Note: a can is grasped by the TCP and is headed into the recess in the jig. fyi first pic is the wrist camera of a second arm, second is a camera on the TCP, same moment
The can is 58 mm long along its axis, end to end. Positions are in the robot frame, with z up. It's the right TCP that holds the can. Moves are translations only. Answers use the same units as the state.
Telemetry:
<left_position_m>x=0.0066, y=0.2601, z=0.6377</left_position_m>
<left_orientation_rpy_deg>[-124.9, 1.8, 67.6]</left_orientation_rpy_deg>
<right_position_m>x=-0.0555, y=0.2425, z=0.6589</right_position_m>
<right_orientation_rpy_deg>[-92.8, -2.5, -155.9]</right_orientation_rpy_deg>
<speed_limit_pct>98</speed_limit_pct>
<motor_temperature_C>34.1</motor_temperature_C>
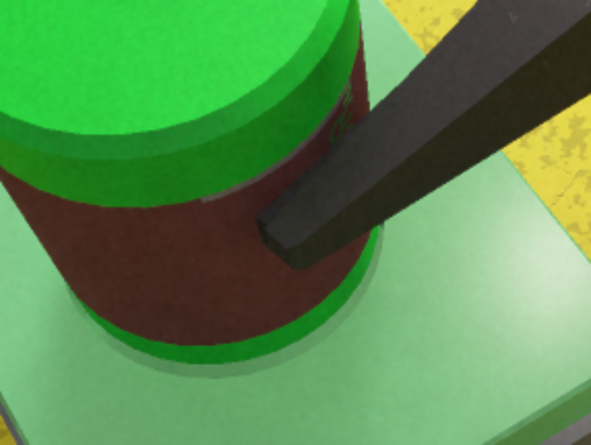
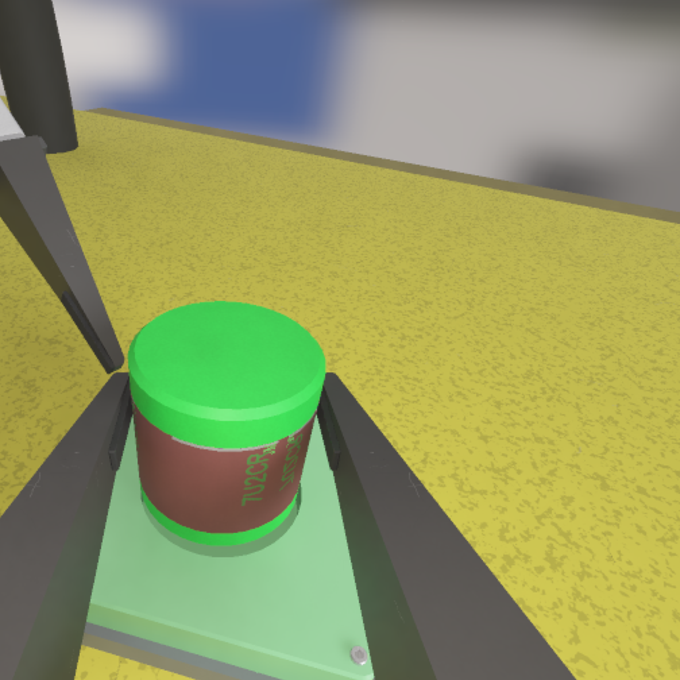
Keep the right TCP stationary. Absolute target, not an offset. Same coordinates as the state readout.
x=-0.0555, y=0.2425, z=0.6589
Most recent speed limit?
98%
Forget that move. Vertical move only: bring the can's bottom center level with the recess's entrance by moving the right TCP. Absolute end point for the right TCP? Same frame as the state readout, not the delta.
x=-0.0555, y=0.2425, z=0.6563
